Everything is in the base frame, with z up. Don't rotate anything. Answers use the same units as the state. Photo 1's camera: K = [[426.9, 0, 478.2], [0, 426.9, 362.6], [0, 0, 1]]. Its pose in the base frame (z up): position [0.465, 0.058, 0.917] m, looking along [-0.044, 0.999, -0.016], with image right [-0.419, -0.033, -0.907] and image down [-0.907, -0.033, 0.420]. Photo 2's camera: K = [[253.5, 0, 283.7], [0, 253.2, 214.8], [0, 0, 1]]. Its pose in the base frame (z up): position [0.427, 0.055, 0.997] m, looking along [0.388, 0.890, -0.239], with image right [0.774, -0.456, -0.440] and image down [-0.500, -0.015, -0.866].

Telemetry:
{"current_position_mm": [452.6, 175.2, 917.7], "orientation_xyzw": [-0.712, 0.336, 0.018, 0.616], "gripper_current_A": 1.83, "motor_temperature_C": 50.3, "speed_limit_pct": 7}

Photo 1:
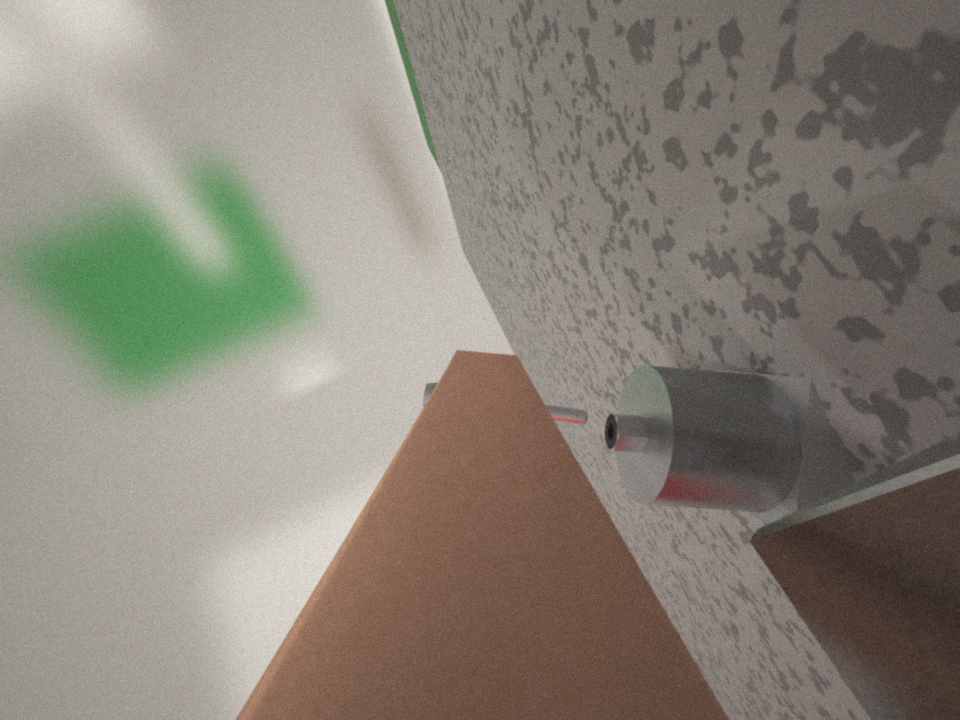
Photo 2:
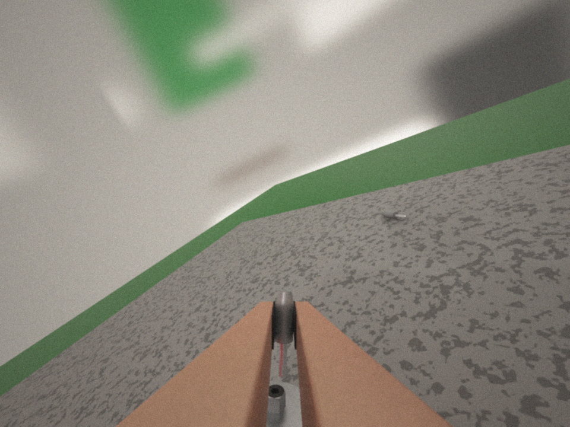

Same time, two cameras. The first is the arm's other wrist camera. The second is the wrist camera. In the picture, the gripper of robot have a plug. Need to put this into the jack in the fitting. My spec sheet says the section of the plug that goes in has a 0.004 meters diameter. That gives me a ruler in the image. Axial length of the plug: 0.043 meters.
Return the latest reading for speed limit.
7%
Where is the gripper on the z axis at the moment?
917.7
